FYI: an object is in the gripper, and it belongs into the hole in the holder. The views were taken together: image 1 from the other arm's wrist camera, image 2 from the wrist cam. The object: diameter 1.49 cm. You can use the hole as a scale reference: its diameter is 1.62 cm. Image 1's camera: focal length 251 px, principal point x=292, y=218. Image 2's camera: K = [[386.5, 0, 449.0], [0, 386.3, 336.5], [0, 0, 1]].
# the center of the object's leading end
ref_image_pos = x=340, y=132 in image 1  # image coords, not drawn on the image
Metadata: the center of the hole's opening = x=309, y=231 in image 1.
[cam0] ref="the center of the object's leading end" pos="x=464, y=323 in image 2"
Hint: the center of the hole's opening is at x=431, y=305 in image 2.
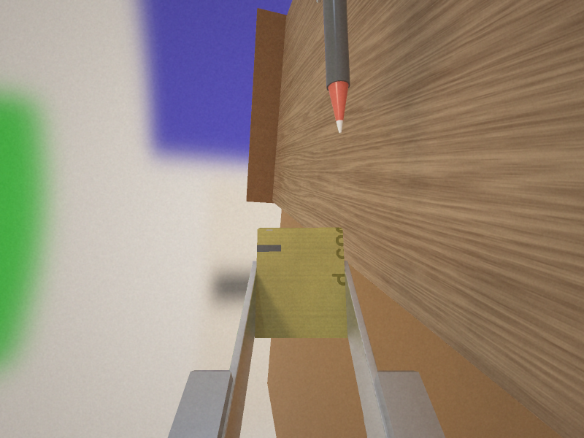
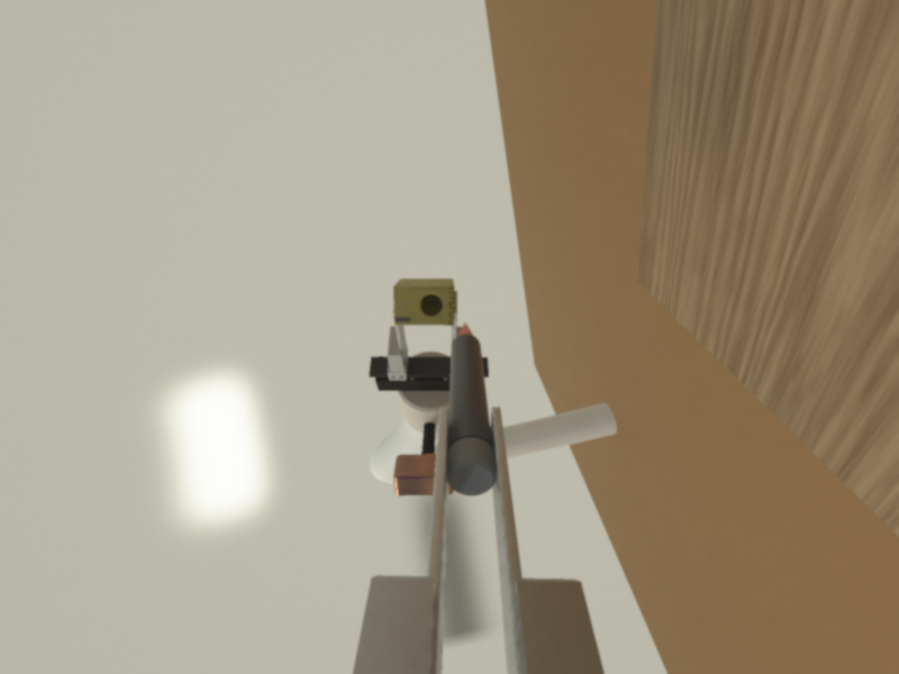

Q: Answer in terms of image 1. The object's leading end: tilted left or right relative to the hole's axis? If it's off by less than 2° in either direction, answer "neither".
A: neither
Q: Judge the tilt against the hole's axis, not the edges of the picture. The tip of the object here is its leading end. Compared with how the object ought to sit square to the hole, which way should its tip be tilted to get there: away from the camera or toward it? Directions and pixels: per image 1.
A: Toward it
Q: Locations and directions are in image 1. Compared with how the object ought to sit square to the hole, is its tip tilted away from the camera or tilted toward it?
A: Away from the camera
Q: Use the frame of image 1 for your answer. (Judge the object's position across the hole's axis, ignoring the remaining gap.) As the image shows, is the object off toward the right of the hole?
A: Yes
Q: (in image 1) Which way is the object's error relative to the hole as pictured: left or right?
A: Right
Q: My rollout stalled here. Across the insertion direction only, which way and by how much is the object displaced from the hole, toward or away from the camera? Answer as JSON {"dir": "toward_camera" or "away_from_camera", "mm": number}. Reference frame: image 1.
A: {"dir": "away_from_camera", "mm": 4.0}
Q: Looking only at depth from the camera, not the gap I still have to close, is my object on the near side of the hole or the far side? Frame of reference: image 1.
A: It's on the far side.
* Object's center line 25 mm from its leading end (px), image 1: x=338, y=93
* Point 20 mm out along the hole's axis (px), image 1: x=308, y=198
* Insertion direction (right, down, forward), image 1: [0.00, 0.98, -0.20]
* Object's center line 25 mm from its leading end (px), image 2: x=465, y=343
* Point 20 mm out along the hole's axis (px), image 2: x=430, y=310
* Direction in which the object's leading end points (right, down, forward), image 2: [0.02, -0.44, 0.90]
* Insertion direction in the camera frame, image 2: [-0.02, -0.26, 0.96]
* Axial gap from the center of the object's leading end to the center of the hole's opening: 63.6 mm
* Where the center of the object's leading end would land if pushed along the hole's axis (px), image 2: x=460, y=303
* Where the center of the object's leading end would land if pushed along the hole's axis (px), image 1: x=344, y=231
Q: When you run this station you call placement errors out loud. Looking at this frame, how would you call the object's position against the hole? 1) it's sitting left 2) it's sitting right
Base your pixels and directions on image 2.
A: 2
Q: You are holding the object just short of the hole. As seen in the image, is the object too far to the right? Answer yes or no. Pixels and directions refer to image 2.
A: Yes
